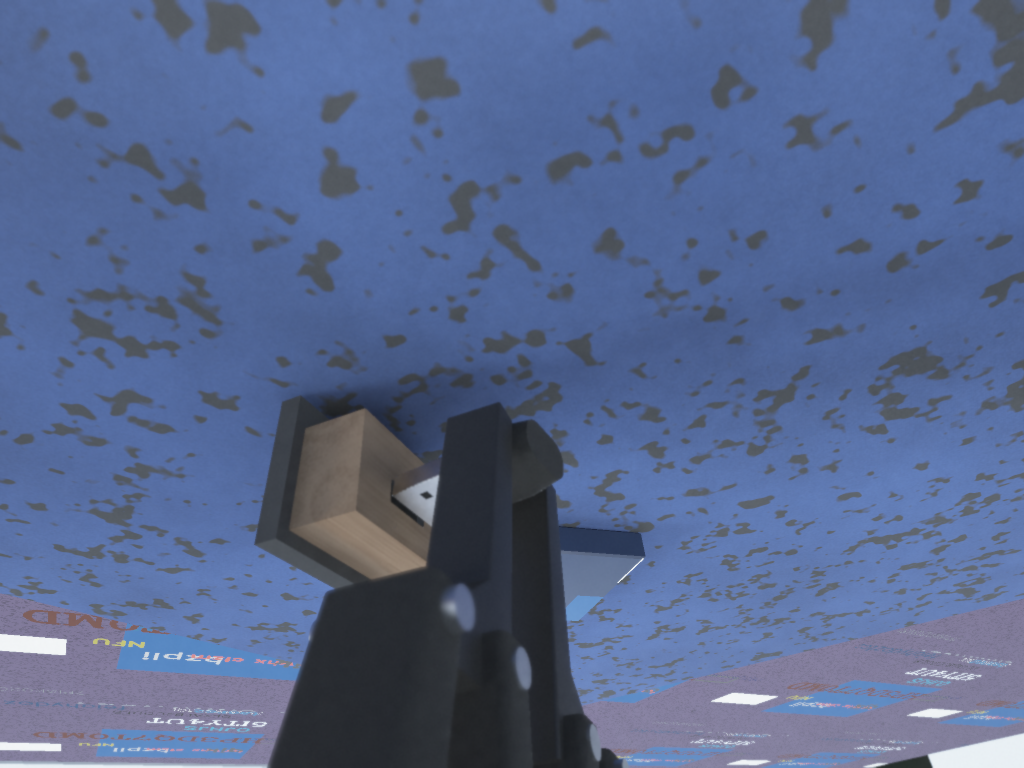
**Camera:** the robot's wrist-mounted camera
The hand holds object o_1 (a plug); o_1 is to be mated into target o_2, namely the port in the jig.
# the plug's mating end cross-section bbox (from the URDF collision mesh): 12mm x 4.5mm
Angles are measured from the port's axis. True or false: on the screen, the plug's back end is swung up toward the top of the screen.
True
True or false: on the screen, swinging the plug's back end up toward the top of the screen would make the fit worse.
True
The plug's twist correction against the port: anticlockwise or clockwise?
The twist correction is anticlockwise.
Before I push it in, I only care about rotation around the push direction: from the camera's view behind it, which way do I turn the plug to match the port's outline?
Counterclockwise
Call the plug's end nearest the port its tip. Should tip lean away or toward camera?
toward
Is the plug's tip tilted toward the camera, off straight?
No.
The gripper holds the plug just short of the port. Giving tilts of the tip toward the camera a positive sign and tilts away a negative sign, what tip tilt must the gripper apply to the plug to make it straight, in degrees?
+9°
